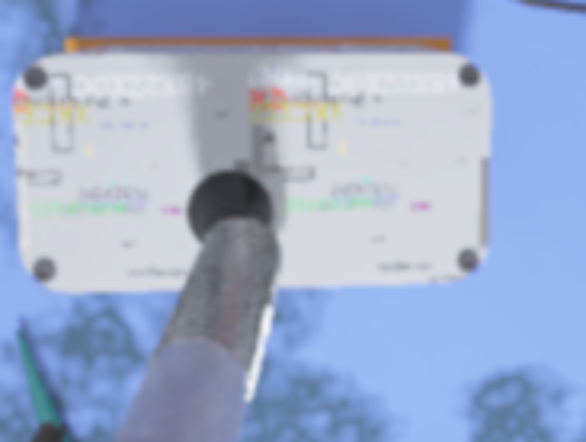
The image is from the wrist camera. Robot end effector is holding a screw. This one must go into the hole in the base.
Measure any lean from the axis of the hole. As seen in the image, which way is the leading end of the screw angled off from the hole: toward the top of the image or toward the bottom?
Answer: top

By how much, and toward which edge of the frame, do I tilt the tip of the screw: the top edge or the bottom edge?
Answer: 10.9° toward the bottom edge

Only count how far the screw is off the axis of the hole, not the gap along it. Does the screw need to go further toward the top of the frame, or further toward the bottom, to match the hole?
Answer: Further toward the top

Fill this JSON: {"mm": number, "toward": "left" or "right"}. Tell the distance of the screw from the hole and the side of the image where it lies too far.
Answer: {"mm": 3.4, "toward": "right"}

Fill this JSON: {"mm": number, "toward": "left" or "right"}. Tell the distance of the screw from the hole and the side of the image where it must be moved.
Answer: {"mm": 3.4, "toward": "left"}

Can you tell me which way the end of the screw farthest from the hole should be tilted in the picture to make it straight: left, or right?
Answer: Right

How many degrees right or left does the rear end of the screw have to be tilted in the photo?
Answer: 6.1° right.
